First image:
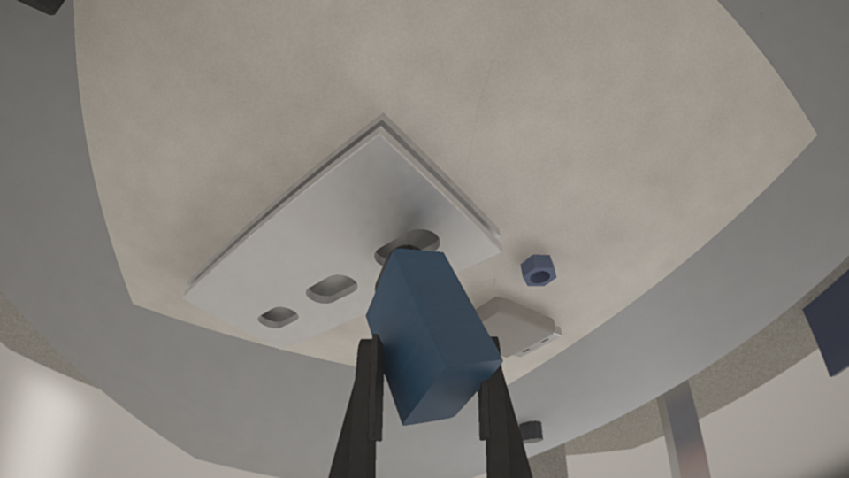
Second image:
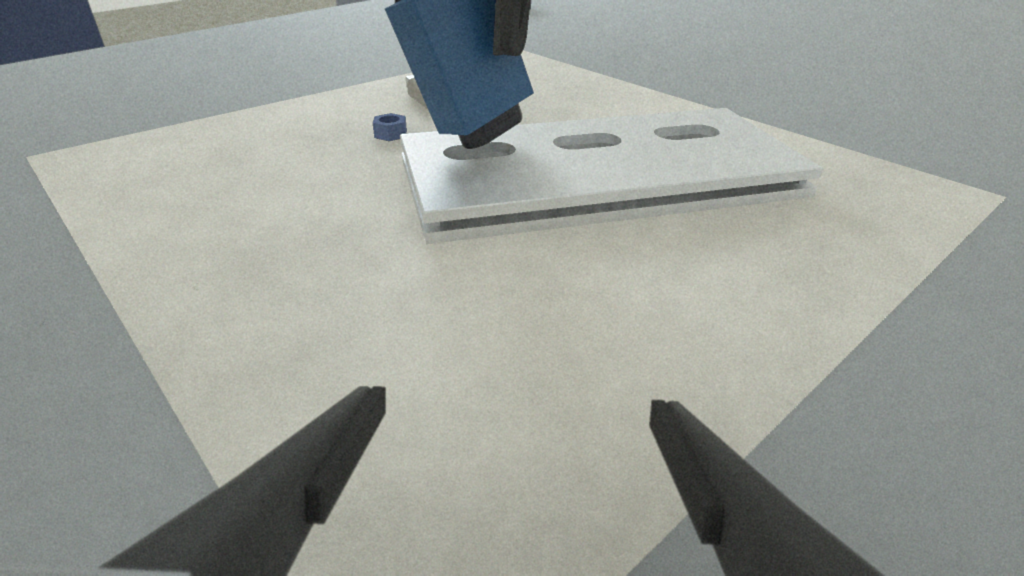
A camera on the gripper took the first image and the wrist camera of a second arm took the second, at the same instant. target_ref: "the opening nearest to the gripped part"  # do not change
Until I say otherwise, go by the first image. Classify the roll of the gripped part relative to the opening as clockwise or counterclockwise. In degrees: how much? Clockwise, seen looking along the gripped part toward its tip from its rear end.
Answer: Counterclockwise, 27°
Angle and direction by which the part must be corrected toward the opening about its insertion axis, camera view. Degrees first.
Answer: 27° clockwise
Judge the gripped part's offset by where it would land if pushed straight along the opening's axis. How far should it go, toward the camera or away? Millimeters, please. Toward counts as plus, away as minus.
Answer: +5.2 mm
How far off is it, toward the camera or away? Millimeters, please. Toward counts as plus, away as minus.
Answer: -5.2 mm
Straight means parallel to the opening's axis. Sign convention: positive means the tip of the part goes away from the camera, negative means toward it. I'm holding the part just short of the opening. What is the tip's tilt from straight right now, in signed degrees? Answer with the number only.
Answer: 8
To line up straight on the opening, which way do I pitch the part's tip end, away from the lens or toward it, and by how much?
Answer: Toward the lens, 8°
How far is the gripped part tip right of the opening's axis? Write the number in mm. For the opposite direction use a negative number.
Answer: -2.7
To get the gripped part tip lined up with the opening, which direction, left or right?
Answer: Right
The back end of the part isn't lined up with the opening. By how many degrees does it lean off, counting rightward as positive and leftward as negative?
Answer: +19°
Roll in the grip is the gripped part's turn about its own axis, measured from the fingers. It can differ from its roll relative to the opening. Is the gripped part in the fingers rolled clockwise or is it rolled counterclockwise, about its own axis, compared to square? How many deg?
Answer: Clockwise, 26°
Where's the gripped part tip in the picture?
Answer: (397,271)
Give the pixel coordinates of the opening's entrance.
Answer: (406,250)
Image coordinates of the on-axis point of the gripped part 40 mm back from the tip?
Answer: (438,368)
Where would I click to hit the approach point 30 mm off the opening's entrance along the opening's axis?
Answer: (402,327)
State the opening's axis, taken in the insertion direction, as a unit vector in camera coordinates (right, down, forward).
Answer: [0.01, -0.75, 0.66]
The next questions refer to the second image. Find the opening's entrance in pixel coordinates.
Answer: (479,150)
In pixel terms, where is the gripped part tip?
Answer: (493,132)
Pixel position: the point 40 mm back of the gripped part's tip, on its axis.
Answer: (449,16)
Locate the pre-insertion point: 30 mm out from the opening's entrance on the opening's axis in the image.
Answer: (478,62)
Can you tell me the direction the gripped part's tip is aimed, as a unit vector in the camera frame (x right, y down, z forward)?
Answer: [0.34, 0.79, 0.50]
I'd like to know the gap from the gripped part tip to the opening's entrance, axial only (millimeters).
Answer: 5.4 mm
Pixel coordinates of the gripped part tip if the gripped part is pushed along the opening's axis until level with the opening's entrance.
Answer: (493,147)
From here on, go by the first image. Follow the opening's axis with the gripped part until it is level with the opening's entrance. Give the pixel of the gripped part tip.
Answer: (397,259)
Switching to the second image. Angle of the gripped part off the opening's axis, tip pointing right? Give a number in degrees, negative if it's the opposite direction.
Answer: 21
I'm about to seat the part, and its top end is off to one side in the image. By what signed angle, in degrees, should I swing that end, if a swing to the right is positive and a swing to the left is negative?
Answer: 21°
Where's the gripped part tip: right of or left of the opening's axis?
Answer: Right
